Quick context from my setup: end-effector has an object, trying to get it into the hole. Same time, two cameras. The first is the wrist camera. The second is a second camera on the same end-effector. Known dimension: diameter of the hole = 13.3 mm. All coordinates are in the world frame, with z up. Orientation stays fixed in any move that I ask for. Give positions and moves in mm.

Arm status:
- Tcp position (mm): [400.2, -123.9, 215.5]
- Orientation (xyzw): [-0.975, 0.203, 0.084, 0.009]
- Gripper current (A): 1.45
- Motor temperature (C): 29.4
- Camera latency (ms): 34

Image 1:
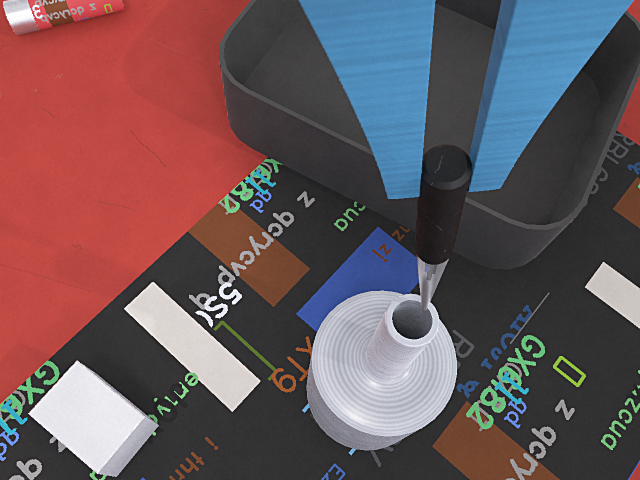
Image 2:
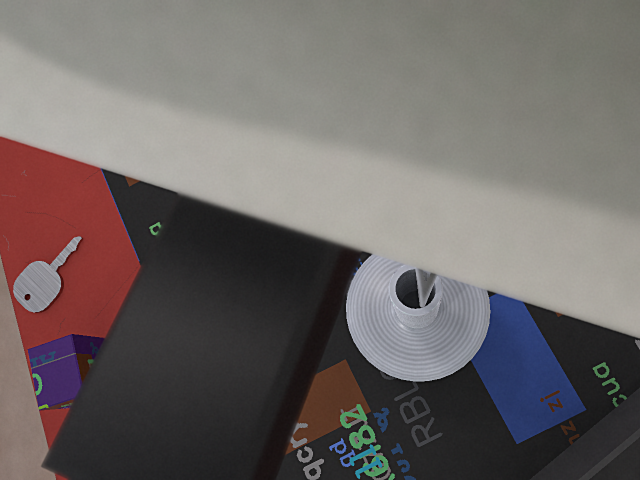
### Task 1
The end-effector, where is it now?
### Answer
[400.2, -123.9, 215.5]

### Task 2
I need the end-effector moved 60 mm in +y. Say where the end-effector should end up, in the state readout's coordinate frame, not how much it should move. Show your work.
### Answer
Now at [400.2, -123.9, 215.5]
Move by [0.0, 60.0, 0.0]
x: 400.2 + 0.0 = 400.2
y: -123.9 + 60.0 = -63.9
z: 215.5 + 0.0 = 215.5
Answer: [400.2, -63.9, 215.5]
